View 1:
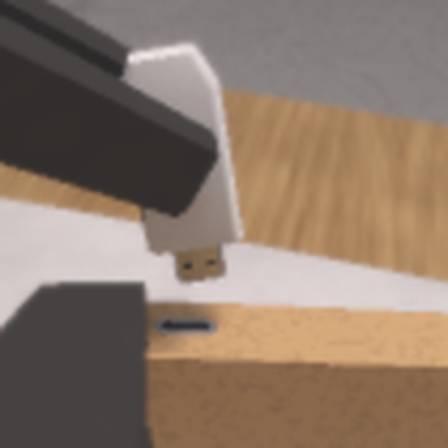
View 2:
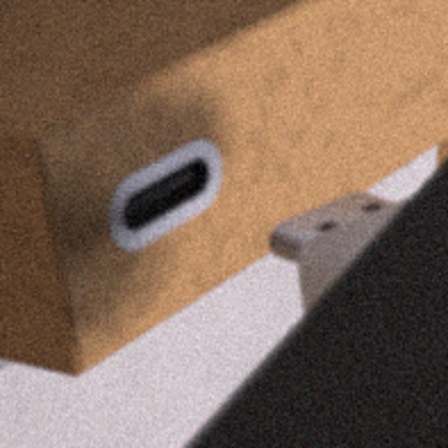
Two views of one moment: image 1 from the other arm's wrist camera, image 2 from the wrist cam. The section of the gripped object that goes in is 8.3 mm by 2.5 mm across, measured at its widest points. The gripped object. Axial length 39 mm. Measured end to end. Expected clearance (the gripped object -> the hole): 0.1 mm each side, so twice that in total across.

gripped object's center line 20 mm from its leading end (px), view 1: (181,167)
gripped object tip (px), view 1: (202,277)

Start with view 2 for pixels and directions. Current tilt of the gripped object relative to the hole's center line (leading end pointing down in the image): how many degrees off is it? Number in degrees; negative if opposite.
-5.9

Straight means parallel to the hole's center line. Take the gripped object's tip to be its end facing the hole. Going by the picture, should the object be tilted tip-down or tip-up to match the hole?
tip-down
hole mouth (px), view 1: (185,326)
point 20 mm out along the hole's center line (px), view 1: (195,222)
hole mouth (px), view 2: (167,193)
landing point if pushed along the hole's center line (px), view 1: (196,330)
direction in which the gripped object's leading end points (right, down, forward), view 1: [0.14, 0.81, 0.57]

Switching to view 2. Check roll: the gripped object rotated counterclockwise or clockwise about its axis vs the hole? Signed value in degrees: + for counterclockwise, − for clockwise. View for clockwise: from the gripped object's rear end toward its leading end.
-1.1
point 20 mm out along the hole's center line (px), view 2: (424,243)
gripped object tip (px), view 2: (318,222)
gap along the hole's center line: 10.5 mm

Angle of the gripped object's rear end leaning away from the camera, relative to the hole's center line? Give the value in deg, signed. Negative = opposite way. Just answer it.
-12.6

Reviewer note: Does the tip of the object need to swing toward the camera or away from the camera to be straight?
The tip needs to swing 12.6° toward the camera.
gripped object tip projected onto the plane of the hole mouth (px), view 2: (188,197)

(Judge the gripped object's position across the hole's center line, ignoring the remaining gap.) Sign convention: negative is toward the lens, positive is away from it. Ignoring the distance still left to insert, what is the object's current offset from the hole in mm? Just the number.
2.2

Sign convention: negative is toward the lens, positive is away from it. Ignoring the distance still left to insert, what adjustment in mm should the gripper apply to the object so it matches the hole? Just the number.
-2.2

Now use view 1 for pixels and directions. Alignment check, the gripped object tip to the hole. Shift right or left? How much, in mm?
2.0 mm left

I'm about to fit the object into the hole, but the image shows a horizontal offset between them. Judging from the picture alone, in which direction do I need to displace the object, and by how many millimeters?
Left, 2.0 mm.

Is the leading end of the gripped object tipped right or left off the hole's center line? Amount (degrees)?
13.9 degrees right

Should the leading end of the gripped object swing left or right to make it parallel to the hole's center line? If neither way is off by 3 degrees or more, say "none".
left
